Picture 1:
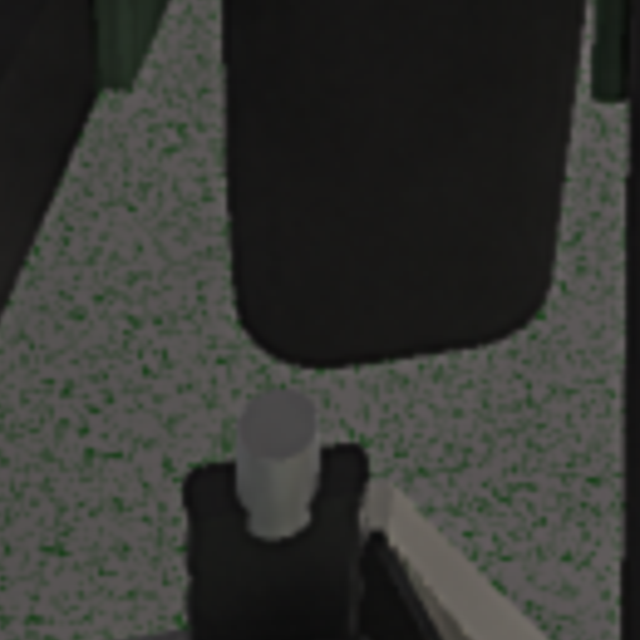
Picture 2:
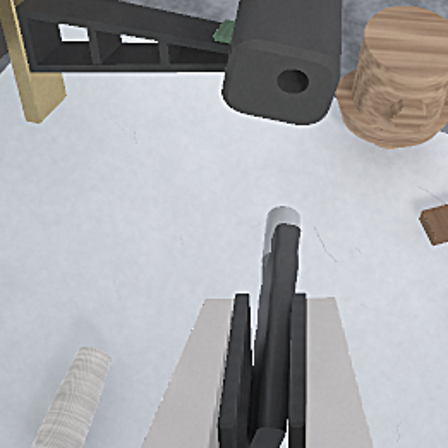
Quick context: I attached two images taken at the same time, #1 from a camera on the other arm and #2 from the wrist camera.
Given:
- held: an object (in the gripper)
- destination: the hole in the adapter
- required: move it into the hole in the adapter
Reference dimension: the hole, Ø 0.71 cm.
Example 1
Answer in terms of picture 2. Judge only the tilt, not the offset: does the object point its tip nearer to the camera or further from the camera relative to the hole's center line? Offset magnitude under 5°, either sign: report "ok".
ok

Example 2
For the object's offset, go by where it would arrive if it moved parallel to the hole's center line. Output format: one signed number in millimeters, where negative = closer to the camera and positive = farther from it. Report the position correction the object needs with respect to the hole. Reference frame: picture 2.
-10.4

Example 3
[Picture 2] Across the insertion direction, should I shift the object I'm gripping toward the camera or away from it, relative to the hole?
I should shift it toward the camera.
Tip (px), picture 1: [278, 423]
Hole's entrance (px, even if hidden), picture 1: [421, 192]
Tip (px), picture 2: [283, 216]
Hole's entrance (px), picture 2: [292, 81]
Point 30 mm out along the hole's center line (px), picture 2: [283, 182]
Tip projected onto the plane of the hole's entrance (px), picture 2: [292, 116]
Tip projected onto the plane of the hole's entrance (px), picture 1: [280, 184]
